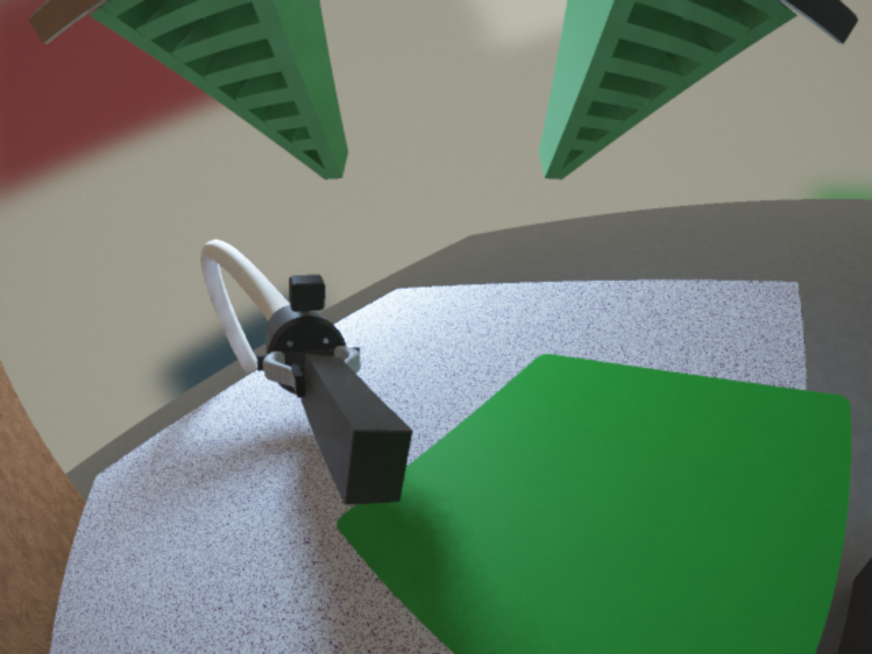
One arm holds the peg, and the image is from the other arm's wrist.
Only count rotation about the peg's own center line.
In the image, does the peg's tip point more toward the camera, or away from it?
Toward
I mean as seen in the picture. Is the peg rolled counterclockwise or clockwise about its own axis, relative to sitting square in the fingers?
Clockwise
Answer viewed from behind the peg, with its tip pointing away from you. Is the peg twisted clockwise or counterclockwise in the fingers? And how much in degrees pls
11° counterclockwise
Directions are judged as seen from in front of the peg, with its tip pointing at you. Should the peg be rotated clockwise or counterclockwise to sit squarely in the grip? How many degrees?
11° counterclockwise
